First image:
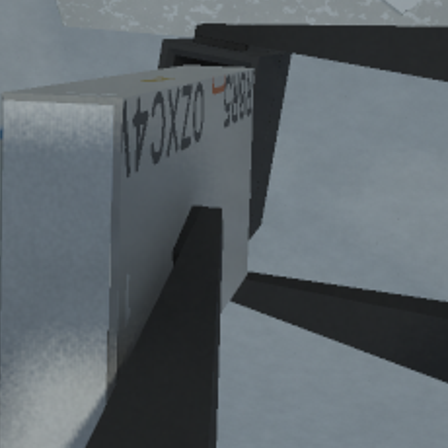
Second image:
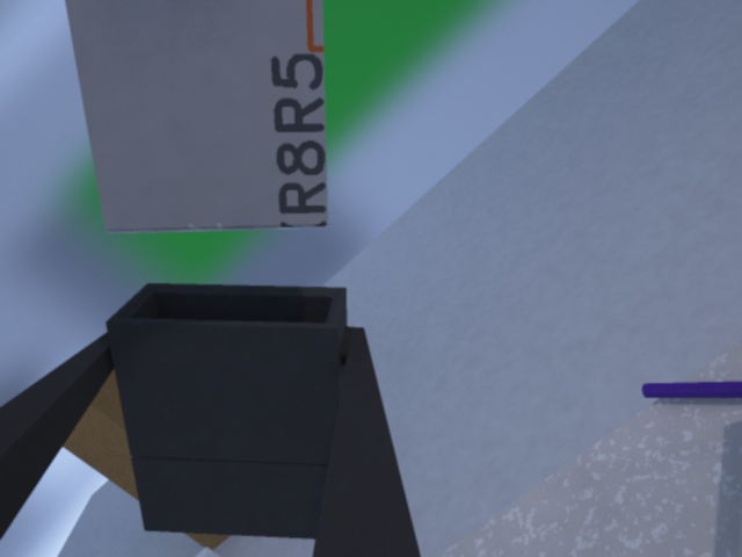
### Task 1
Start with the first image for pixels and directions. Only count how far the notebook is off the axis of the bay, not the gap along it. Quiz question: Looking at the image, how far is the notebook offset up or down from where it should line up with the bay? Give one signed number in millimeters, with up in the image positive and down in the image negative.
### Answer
+0.9 mm

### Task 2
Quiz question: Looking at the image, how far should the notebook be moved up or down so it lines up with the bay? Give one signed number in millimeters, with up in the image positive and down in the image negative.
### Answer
-0.9 mm

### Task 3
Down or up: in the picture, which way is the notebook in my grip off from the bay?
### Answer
up

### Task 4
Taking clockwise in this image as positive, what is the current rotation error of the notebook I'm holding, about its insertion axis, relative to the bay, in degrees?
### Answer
-8°

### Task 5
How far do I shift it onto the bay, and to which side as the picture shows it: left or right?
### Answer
13.9 mm to the left

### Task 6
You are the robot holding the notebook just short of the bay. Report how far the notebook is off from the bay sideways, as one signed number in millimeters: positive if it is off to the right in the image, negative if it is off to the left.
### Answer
+13.9 mm

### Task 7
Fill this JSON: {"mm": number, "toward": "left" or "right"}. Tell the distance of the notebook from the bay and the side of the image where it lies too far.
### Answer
{"mm": 13.9, "toward": "right"}
